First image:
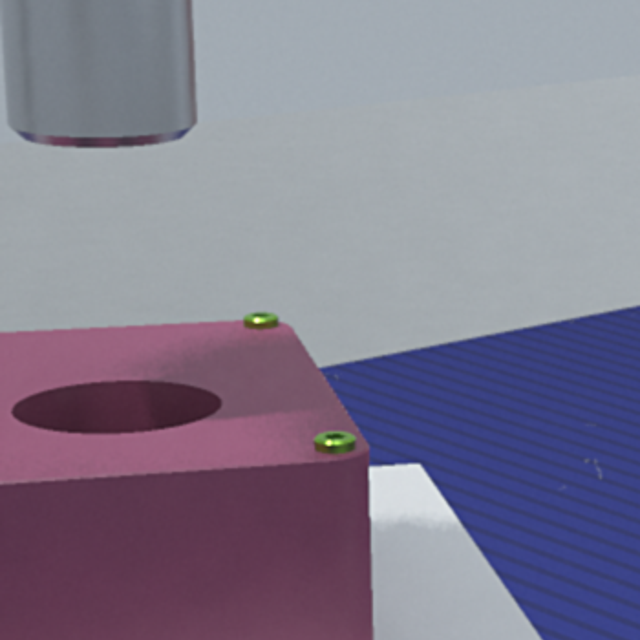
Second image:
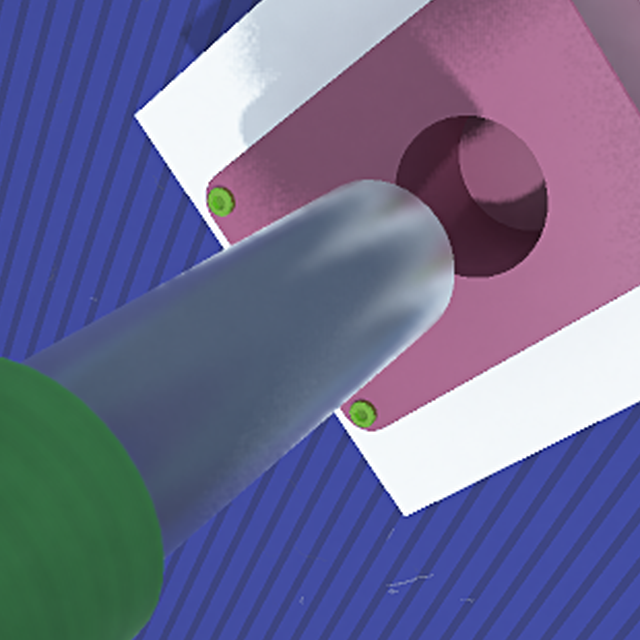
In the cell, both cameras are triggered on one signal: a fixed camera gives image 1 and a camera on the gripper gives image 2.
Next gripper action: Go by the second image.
It's lined up and straight, so push it straight in.
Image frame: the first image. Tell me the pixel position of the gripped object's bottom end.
(104, 134)
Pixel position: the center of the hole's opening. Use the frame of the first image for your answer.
(117, 406)
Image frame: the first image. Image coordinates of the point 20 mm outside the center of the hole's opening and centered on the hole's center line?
(111, 286)
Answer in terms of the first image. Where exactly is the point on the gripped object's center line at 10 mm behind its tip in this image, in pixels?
(100, 71)
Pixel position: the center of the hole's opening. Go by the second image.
(469, 199)
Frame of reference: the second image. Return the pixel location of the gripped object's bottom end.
(381, 260)
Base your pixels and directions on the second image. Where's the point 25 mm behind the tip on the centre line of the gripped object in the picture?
(315, 306)
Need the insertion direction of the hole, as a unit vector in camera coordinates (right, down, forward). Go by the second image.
[0.42, -0.43, 0.80]
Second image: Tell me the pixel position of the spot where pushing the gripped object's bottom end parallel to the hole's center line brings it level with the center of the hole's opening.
(472, 196)
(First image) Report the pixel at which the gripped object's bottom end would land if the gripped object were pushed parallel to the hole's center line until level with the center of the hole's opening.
(119, 407)
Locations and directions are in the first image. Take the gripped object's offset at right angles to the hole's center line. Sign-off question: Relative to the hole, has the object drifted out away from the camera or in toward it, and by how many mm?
In toward the camera, 0.9 mm
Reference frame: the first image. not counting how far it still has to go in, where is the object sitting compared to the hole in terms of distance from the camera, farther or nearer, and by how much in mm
nearer, 0.9 mm
